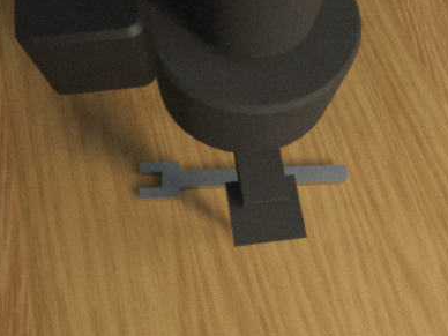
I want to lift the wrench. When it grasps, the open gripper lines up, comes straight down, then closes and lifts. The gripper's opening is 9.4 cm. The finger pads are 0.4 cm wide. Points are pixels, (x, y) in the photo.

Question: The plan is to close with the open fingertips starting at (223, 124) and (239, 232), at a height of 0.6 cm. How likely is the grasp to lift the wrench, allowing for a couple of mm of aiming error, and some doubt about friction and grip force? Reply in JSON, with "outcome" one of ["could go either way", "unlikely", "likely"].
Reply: {"outcome": "could go either way"}
